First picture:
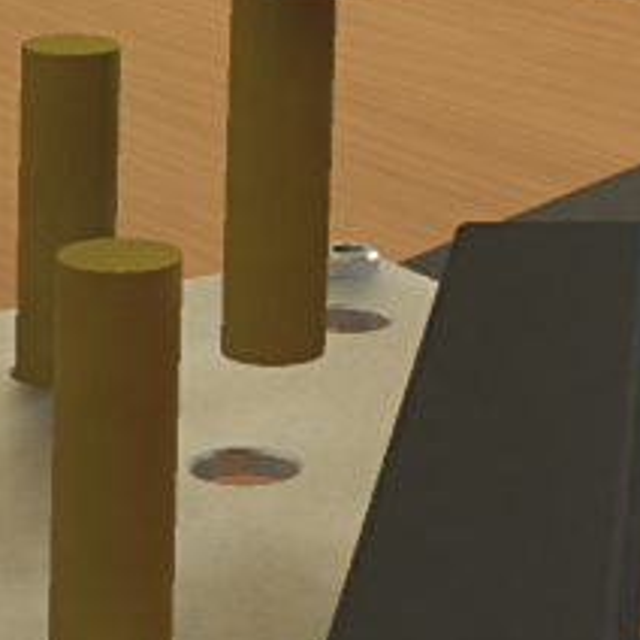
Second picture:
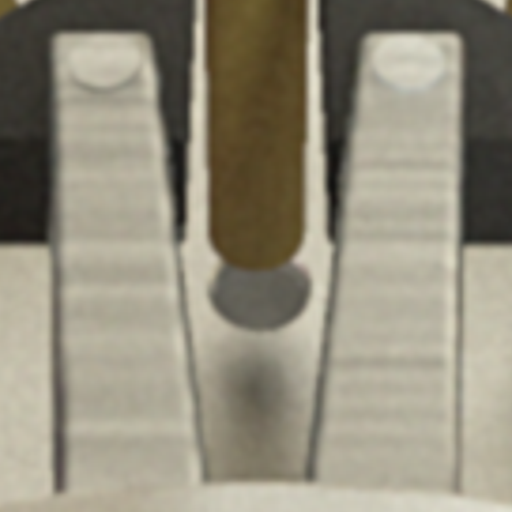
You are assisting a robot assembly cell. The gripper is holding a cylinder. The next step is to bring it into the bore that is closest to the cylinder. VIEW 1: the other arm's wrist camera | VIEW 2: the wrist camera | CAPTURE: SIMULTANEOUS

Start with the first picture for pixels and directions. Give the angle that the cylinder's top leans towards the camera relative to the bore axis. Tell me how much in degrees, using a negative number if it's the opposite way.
0.0
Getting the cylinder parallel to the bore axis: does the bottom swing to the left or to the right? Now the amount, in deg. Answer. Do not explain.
0.0°
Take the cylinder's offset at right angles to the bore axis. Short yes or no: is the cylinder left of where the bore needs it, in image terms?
No
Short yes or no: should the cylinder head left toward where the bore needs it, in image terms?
Yes
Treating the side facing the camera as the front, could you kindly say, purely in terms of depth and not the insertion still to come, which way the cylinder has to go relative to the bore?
Toward the front
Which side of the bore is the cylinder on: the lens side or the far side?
the far side
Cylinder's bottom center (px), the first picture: (272, 350)
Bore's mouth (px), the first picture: (244, 466)
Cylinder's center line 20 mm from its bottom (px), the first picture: (280, 126)
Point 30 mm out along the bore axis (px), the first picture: (255, 129)
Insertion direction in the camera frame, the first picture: [-0.06, 0.99, 0.14]
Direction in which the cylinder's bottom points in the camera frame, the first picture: [-0.06, 0.99, 0.14]
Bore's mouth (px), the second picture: (259, 286)
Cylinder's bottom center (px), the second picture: (256, 231)
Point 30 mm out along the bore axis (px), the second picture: (260, 47)
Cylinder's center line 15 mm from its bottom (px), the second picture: (256, 108)
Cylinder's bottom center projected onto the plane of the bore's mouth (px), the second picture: (256, 307)
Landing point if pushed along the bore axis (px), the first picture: (269, 462)
